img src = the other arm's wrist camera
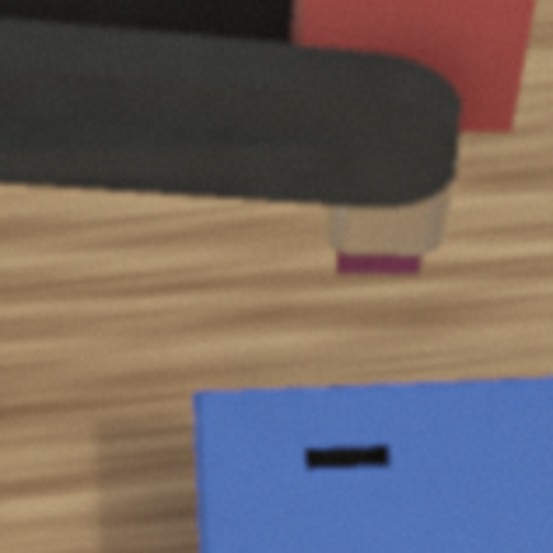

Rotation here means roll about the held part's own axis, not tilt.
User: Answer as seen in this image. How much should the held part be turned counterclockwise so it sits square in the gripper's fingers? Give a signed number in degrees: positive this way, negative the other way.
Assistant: -7.8
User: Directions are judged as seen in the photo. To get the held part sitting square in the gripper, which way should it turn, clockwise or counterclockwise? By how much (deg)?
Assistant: Clockwise, 7.8°
